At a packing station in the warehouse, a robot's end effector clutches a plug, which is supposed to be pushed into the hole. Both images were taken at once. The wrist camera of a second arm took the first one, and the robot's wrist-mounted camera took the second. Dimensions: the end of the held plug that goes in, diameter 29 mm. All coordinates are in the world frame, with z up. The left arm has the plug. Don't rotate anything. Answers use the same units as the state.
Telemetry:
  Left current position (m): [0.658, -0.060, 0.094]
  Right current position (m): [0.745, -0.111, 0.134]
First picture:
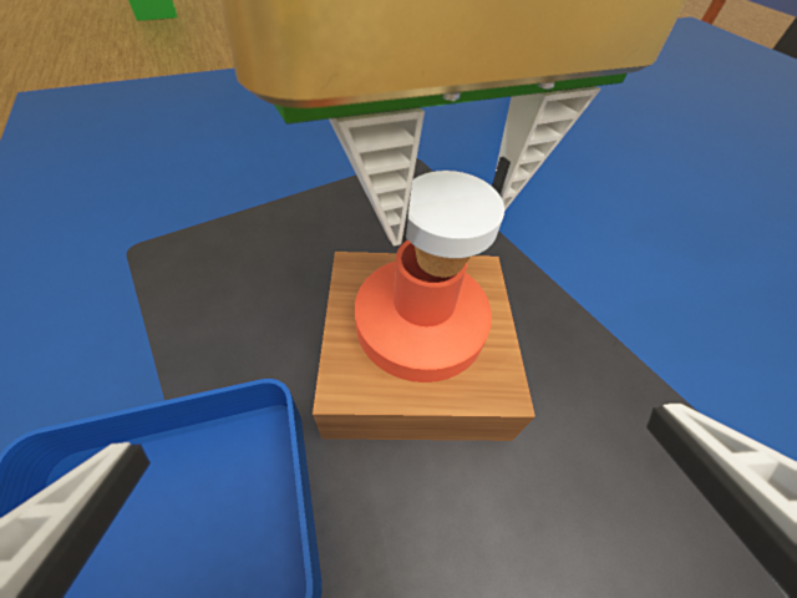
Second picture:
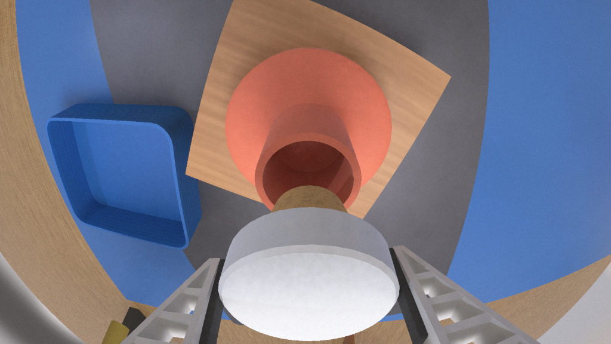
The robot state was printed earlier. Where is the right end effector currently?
[0.745, -0.111, 0.134]
